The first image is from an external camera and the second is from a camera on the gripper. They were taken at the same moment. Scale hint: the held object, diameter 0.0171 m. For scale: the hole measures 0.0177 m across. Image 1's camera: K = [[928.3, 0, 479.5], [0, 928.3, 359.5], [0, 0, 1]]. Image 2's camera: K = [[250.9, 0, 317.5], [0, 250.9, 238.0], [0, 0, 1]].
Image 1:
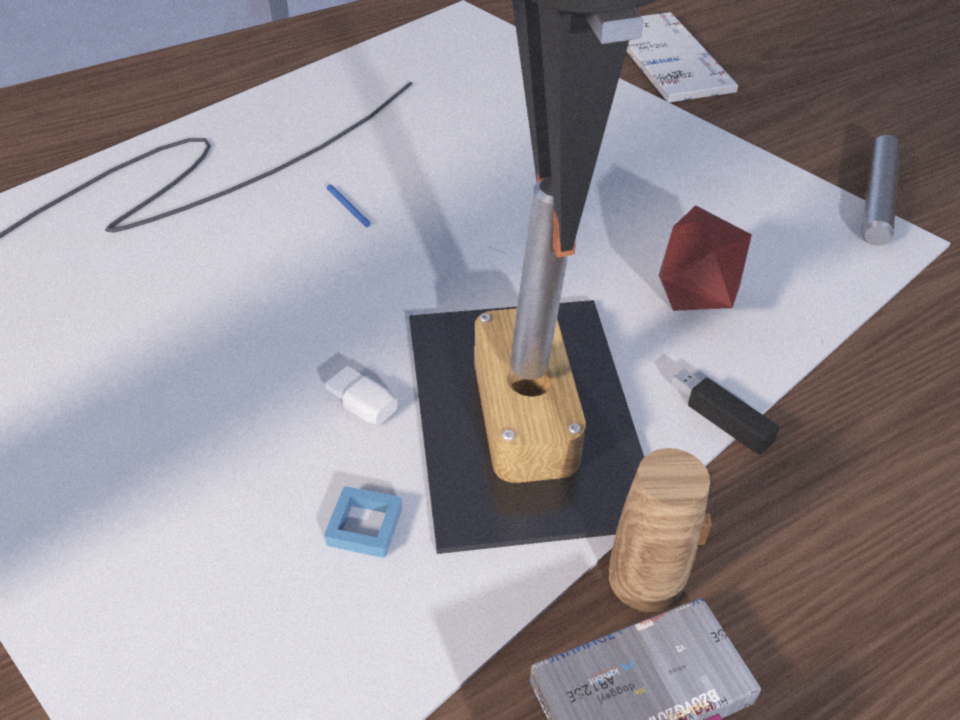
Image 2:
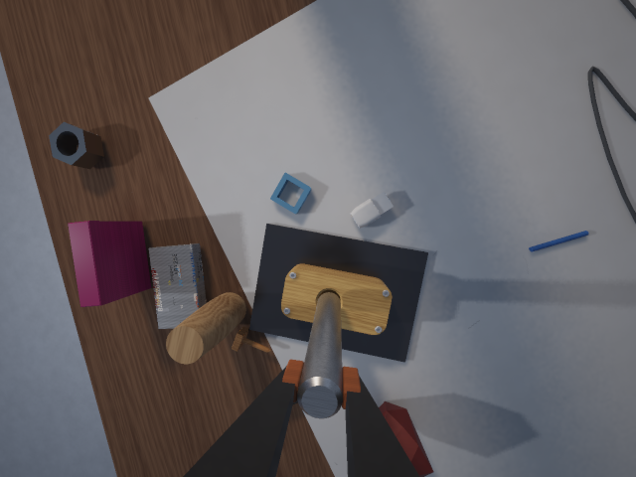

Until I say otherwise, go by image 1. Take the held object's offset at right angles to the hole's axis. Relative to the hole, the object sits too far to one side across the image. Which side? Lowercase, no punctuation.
left
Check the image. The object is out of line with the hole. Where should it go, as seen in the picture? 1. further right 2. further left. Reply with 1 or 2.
1
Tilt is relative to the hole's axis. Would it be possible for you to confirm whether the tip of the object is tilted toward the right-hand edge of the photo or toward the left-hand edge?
It is tilted toward the left-hand edge.
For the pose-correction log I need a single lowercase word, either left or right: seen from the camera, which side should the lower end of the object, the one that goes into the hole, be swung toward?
right
